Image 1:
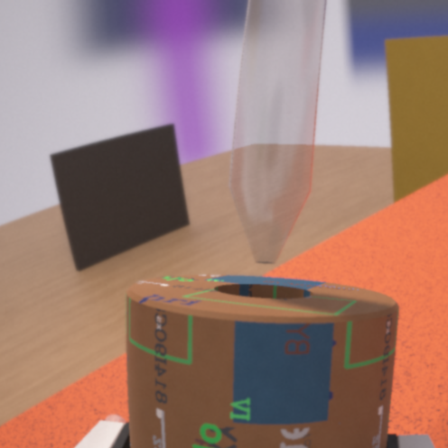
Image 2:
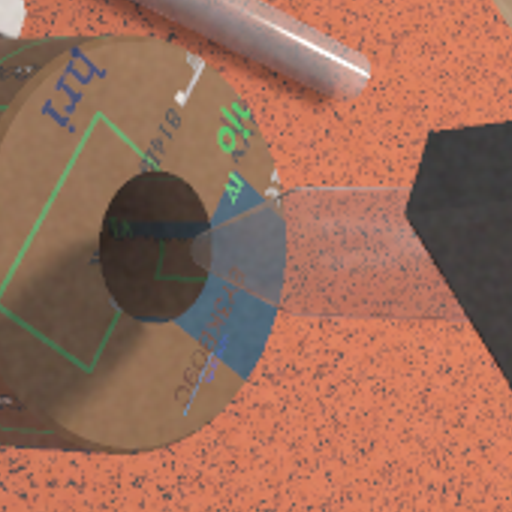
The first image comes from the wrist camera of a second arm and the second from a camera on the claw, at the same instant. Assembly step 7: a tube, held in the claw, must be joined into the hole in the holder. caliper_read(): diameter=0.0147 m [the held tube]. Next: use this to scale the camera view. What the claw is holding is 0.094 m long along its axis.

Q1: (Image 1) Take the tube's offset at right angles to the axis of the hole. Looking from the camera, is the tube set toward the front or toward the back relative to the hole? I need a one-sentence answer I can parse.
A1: It is set toward the back.
